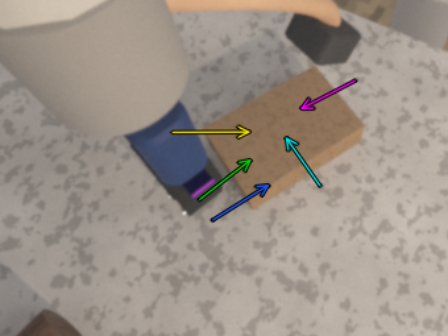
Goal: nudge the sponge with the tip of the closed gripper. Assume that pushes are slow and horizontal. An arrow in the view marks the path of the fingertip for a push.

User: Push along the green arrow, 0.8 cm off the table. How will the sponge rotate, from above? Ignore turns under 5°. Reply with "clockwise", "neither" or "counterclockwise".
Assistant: neither
